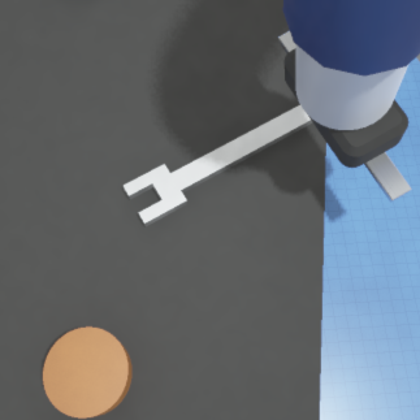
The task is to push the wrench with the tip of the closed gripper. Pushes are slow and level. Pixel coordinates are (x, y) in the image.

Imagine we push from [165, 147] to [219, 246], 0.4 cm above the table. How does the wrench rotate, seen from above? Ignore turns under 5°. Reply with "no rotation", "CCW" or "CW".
CCW
